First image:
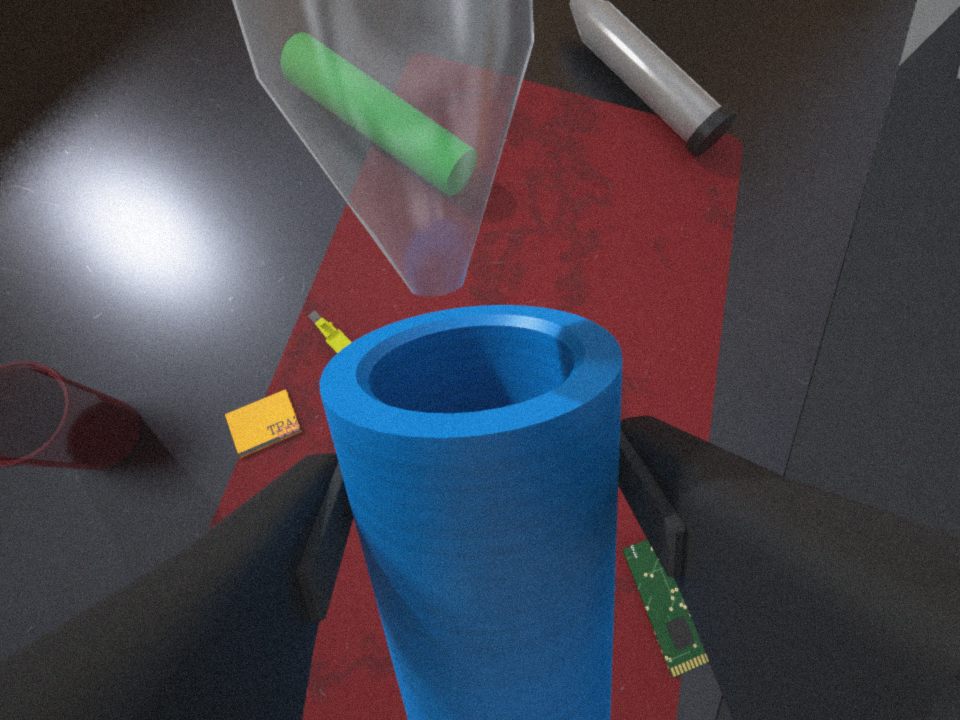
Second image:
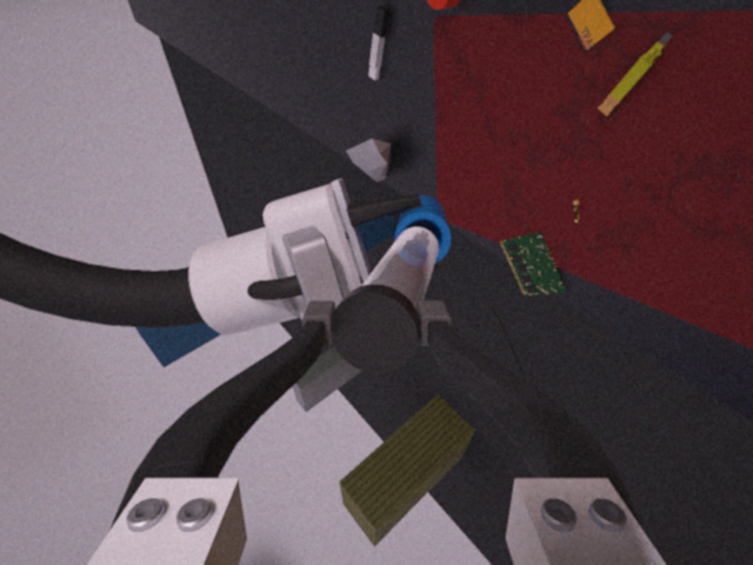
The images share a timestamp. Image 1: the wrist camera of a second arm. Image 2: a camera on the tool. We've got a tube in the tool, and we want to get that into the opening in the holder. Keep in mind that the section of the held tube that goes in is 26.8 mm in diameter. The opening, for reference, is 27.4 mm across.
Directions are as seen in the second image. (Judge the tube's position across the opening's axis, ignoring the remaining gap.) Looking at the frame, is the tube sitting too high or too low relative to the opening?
Too high
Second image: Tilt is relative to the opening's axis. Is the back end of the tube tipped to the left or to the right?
left
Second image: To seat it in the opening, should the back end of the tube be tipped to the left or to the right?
right
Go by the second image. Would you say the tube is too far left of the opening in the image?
Yes
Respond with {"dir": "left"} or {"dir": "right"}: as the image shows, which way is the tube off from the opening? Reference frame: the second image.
{"dir": "left"}
